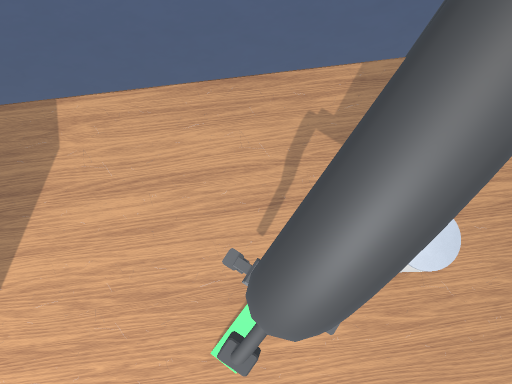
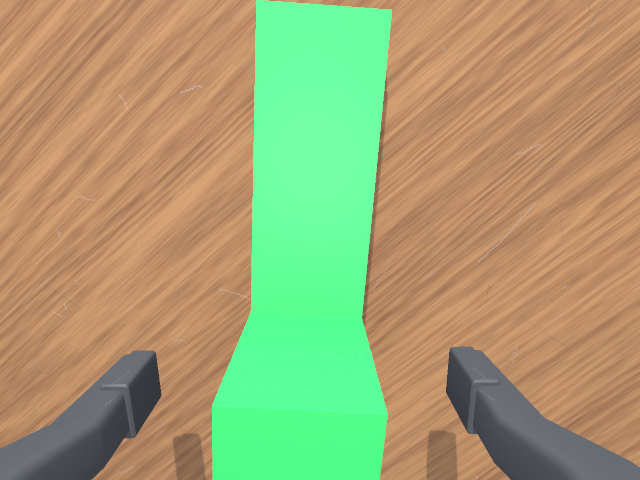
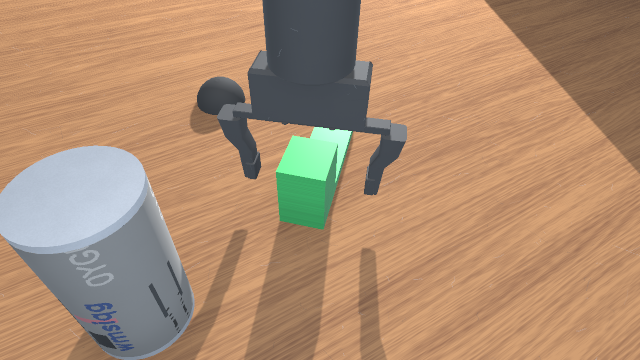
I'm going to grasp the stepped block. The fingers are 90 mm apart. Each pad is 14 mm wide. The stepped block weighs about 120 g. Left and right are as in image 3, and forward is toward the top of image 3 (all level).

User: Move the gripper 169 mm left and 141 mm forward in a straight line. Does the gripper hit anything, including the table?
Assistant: Yes
